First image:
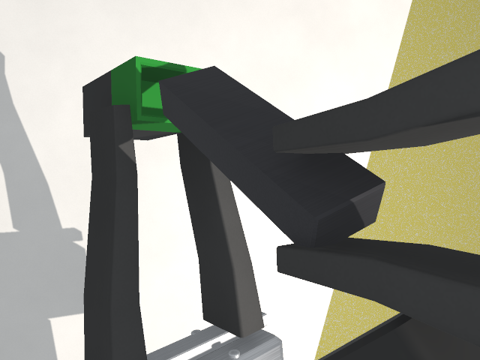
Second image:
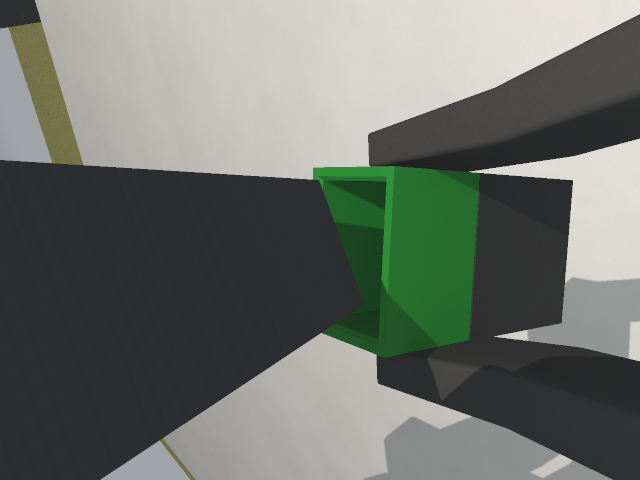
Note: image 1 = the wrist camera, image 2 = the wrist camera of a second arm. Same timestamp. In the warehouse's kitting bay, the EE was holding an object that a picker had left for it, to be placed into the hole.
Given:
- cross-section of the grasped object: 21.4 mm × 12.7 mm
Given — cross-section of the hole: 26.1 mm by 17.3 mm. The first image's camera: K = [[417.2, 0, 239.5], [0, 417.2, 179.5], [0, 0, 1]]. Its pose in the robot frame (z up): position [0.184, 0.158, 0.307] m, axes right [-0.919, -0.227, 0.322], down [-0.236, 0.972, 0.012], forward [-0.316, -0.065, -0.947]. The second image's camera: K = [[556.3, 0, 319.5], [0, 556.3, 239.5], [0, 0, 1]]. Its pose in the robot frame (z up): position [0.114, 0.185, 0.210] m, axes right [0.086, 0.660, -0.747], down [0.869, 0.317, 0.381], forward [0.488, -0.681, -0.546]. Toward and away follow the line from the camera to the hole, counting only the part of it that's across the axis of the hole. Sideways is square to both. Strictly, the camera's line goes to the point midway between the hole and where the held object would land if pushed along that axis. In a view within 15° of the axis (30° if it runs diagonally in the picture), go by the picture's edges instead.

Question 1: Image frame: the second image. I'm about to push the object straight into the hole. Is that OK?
Not yet. Tilt the object's tail end 5.0° up in the image and 33.0° away from the camera, pivoting on its tip. Roll it 23.4° clockwise, as seen from its tail end. Then push it straight in.
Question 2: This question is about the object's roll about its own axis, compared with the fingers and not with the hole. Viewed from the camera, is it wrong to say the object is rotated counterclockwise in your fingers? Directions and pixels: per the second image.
No
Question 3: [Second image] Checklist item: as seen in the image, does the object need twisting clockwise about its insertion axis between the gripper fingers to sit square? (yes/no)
Yes
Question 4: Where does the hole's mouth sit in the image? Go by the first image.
[175, 93]
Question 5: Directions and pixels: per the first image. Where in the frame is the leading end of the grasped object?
[188, 89]
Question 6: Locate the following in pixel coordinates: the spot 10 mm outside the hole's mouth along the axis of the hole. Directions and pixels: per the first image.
[190, 87]
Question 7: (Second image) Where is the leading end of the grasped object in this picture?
[309, 254]
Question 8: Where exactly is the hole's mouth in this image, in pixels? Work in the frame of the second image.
[346, 255]
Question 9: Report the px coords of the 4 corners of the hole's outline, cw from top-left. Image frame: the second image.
[320, 180], [383, 181], [375, 339], [314, 317]
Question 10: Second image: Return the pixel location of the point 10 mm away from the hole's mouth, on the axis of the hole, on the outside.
[298, 257]
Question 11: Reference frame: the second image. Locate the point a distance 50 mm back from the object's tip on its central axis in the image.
[85, 315]
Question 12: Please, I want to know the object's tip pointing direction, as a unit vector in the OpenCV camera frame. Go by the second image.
[0.35, -0.08, 0.93]
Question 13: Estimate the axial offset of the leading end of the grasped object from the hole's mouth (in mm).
7.9 mm
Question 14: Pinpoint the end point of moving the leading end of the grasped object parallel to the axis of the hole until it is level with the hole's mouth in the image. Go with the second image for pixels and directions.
[346, 252]
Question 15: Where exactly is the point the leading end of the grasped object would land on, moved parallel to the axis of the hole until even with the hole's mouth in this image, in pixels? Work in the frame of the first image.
[176, 93]
